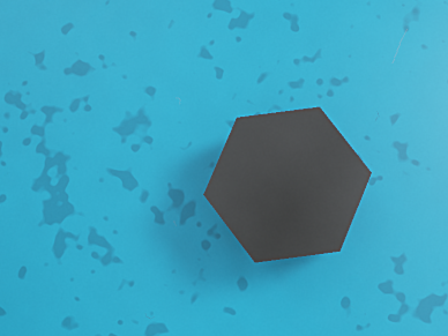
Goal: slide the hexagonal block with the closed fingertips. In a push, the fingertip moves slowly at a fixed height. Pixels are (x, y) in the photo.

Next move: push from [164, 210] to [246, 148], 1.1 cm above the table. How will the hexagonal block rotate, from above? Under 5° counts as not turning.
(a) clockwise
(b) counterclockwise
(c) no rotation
a
